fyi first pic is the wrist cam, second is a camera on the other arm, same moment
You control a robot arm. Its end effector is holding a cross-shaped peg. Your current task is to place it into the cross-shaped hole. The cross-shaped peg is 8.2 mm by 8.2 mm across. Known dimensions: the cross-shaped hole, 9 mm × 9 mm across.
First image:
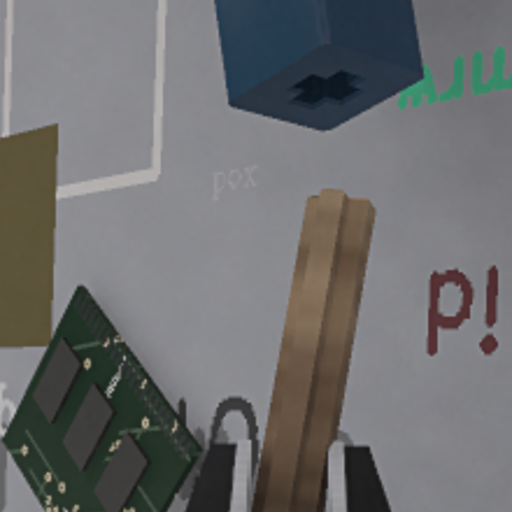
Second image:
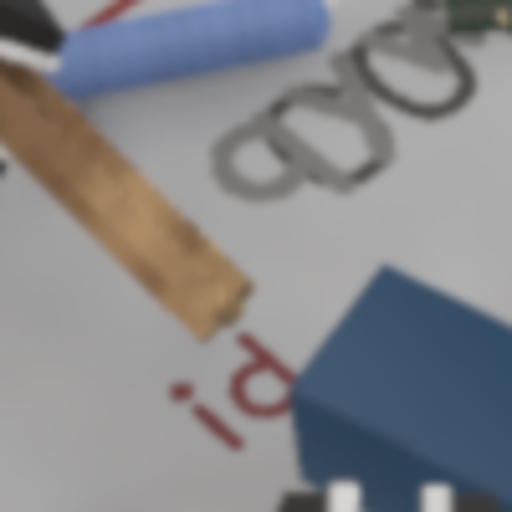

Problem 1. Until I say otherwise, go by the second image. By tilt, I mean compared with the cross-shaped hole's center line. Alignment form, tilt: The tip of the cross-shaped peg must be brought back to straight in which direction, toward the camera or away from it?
The tip must be brought back 4° toward the camera.
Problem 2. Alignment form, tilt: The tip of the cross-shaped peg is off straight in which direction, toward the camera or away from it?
The tip is off straight by 4° away from the camera.
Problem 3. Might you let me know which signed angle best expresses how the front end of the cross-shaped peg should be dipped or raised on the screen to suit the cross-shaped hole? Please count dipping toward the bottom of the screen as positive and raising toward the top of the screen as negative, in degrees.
-17°
